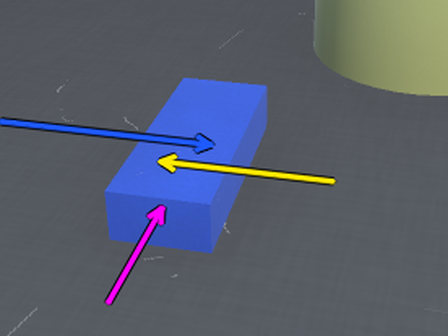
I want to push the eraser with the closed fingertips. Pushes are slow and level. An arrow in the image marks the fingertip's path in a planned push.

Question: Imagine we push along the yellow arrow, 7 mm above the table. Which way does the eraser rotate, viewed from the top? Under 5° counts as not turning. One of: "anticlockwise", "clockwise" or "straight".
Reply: clockwise
